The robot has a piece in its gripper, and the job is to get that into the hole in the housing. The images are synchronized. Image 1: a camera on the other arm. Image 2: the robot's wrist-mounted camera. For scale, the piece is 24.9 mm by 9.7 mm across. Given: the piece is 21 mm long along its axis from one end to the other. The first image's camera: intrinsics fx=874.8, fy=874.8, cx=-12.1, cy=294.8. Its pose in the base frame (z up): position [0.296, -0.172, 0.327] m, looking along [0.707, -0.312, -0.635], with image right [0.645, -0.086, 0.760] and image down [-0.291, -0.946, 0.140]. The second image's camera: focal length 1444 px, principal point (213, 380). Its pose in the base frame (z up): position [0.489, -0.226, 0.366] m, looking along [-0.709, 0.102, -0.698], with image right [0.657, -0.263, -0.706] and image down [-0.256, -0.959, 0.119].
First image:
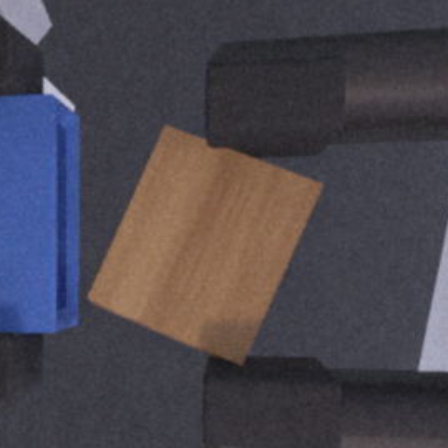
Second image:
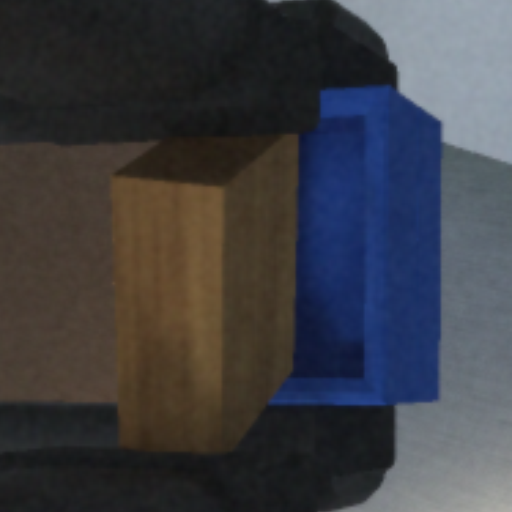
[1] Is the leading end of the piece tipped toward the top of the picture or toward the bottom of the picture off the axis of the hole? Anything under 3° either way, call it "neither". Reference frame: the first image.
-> up
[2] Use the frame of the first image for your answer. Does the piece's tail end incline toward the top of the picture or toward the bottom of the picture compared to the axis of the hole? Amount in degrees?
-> down, 23°
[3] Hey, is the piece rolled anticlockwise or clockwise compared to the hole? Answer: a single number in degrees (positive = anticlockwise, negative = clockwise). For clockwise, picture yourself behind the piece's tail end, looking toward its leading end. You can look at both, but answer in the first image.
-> -8
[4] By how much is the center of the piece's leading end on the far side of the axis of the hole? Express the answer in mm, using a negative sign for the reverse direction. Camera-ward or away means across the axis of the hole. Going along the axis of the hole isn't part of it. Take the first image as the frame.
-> -3
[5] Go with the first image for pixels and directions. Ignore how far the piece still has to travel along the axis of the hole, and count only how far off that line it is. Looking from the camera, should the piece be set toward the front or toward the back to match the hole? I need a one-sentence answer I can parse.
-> It should be set toward the back.
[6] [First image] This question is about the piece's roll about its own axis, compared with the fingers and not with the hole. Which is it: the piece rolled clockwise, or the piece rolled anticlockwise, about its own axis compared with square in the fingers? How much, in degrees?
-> clockwise, 8°
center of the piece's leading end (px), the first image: (128, 218)
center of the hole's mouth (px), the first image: (67, 217)
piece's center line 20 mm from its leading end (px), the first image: (269, 275)
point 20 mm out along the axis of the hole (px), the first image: (212, 214)
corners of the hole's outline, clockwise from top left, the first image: (59, 116), (75, 129), (75, 308), (58, 312)
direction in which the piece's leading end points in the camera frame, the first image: [-0.89, -0.40, 0.24]
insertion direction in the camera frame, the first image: [-0.96, -0.01, 0.29]
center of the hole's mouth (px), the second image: (307, 247)
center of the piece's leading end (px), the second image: (248, 245)
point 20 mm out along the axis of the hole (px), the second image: (235, 229)
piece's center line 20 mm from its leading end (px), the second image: (173, 318)
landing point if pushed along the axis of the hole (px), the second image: (279, 252)
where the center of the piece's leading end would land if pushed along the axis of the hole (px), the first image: (63, 219)
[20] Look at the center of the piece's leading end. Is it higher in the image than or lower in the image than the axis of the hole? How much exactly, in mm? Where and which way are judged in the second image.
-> lower, 1 mm
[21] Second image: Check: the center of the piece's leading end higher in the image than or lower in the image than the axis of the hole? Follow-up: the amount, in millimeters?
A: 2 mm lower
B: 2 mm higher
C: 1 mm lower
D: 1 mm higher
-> C
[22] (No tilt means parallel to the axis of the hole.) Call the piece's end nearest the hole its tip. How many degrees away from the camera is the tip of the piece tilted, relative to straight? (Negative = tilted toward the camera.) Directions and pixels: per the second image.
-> 7°
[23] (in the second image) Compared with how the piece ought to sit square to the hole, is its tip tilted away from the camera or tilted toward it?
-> Away from the camera
